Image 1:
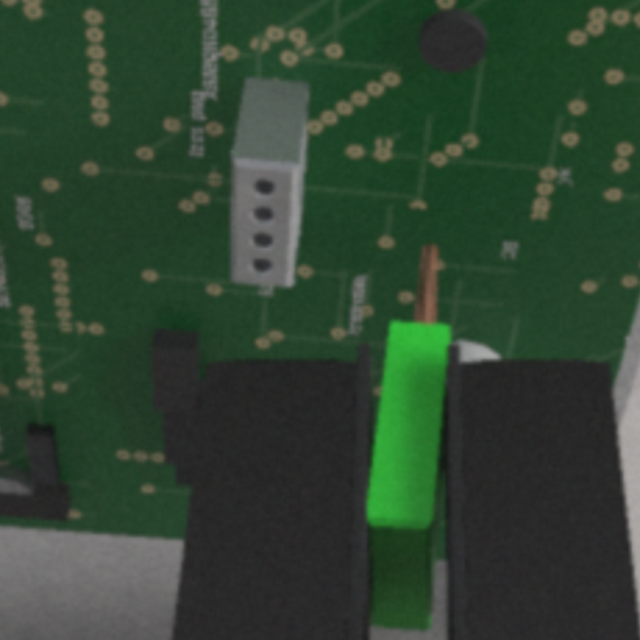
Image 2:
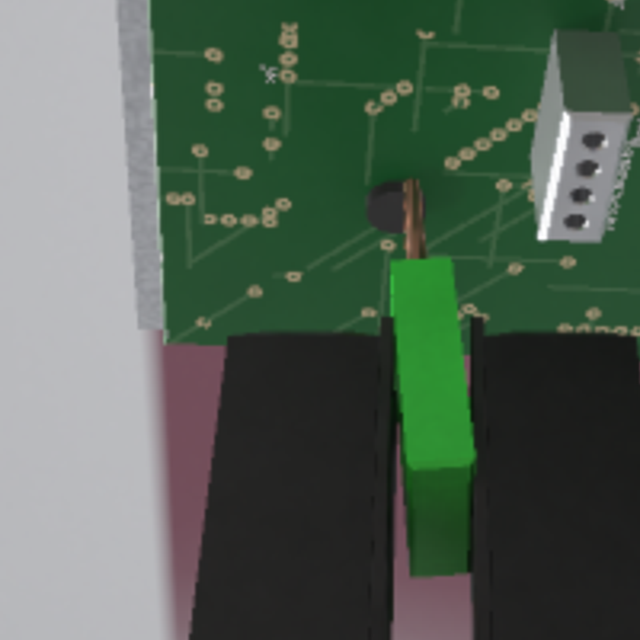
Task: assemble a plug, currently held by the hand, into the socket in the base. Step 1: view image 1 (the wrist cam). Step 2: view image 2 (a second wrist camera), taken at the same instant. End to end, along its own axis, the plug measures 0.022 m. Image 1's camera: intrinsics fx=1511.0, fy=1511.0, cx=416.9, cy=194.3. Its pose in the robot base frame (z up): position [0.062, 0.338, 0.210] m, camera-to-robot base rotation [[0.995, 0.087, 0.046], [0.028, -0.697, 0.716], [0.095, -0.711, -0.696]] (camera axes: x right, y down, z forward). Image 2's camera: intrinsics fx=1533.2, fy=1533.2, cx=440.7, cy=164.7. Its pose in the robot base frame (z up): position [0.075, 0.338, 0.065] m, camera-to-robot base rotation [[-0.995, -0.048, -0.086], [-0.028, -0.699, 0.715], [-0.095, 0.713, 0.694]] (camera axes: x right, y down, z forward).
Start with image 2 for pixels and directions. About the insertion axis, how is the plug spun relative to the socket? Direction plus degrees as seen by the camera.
CCW 5°

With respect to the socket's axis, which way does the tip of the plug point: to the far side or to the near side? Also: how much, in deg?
0 deg

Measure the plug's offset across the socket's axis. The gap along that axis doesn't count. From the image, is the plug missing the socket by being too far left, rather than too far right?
Yes

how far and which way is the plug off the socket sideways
11.4 mm left

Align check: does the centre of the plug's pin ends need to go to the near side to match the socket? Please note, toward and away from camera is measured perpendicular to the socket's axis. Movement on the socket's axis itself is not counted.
No

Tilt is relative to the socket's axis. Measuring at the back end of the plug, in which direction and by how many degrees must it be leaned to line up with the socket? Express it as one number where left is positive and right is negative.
+3°
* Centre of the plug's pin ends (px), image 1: (429, 289)
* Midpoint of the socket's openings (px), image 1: (262, 228)
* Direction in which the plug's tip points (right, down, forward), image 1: [0.08, -0.69, 0.72]
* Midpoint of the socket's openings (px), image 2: (584, 183)
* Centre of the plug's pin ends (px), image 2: (412, 226)
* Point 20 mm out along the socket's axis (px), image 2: (617, 431)
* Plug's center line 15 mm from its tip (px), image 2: (430, 417)
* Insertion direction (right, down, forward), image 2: [-0.03, -0.70, 0.71]
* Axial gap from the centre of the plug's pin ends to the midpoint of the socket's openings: 0.44 cm
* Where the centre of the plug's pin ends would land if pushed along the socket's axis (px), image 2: (411, 177)
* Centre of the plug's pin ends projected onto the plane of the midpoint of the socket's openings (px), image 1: (431, 241)
